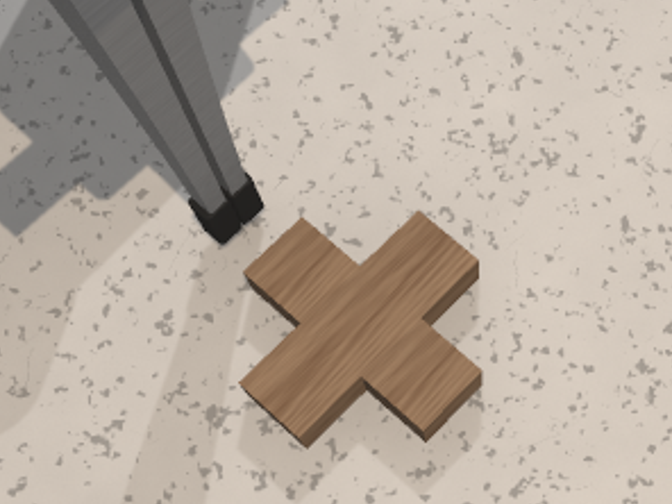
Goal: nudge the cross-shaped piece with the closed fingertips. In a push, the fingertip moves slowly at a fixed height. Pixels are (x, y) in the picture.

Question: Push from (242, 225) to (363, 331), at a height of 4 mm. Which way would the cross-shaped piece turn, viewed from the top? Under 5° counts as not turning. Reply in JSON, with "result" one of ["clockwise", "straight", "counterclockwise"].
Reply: {"result": "straight"}
